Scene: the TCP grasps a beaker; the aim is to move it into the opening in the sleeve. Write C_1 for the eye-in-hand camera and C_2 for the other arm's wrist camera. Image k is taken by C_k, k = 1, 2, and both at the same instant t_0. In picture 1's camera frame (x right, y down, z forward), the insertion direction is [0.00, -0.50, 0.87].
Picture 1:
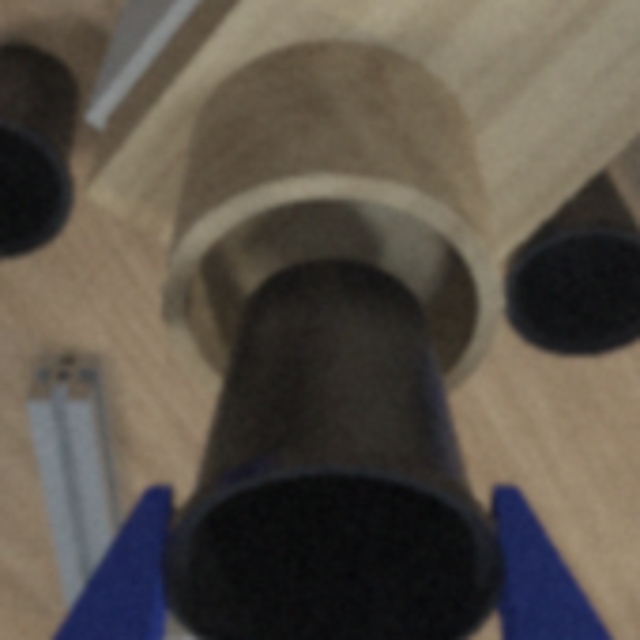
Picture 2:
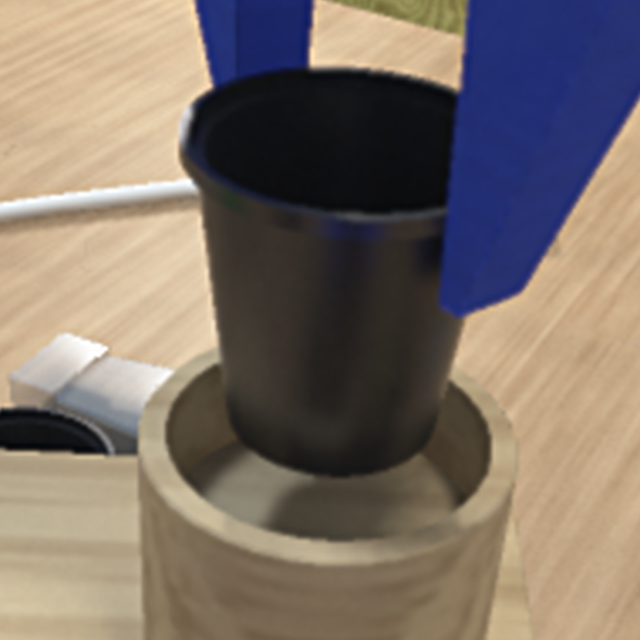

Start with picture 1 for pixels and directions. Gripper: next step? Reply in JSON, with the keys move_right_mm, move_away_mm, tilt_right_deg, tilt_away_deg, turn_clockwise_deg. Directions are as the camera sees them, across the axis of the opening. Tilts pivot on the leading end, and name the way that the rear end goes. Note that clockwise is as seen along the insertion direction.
{"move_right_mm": 0.0, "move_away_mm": 0.0, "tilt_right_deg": 0, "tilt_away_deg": 0, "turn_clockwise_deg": 0}
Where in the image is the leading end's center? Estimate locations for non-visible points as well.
x=332, y=330
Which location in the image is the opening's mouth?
x=332, y=313
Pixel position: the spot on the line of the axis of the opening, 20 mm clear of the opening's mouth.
x=332, y=442
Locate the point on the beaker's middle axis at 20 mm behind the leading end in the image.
x=332, y=464
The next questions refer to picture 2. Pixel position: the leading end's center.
x=331, y=411
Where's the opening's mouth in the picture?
x=330, y=431
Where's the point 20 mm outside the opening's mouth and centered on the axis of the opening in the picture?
x=341, y=281
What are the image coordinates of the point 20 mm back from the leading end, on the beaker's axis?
x=343, y=257
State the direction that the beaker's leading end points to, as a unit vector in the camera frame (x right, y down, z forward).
[-0.08, 0.79, 0.61]
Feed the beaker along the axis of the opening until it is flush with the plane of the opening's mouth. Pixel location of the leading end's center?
x=330, y=431
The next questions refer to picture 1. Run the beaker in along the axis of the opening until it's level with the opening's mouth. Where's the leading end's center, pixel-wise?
x=332, y=313
